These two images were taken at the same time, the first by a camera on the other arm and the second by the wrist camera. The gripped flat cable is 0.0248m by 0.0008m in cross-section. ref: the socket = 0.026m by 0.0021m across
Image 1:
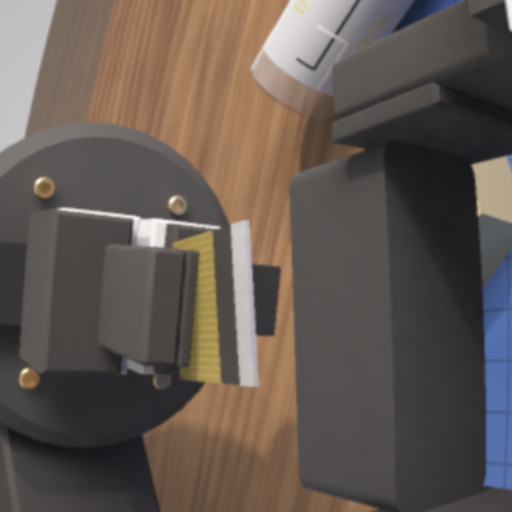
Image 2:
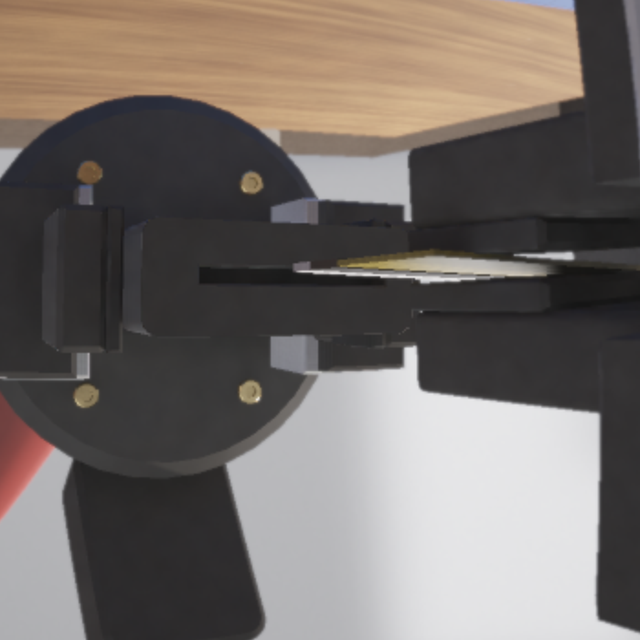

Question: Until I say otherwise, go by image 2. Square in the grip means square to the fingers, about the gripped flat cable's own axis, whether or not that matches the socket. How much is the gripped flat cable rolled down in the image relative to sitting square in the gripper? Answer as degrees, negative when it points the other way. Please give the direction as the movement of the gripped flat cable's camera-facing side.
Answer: -5
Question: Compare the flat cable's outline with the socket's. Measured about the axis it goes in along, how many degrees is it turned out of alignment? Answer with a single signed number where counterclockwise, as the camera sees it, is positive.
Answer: -2 degrees
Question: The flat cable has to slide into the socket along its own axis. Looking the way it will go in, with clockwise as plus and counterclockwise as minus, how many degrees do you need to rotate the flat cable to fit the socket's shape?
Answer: -2°
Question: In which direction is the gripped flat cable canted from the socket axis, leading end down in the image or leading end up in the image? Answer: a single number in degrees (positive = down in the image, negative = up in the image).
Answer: 0
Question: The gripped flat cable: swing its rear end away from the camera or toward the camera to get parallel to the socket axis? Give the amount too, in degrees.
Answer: 0°
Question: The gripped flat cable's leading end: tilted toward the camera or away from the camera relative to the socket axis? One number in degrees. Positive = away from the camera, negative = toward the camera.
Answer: 0
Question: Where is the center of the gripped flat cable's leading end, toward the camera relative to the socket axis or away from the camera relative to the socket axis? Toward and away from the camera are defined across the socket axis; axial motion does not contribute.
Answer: away
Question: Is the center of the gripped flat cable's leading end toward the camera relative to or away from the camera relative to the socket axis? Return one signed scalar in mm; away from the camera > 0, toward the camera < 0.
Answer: 2.9
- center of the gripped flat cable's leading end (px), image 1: (251, 303)
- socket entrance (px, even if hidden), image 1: (344, 317)
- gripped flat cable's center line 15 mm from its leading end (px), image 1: (204, 308)
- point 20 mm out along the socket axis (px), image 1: (255, 322)
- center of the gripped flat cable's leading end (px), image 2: (399, 273)
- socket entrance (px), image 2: (297, 276)
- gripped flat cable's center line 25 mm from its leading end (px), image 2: (557, 262)
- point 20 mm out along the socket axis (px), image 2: (372, 271)
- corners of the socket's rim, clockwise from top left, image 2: (200, 265), (384, 270), (384, 285), (200, 283)
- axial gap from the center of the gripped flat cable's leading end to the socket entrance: 20.8 mm
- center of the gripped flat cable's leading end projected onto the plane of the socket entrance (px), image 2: (317, 278)
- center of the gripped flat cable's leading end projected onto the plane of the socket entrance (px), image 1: (342, 293)
